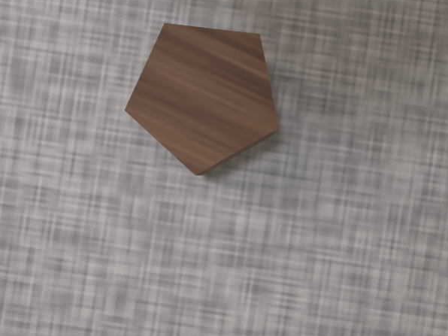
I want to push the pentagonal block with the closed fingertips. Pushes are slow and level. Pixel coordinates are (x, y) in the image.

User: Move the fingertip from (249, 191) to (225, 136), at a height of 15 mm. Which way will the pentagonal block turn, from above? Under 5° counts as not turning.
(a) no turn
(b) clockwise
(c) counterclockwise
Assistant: a
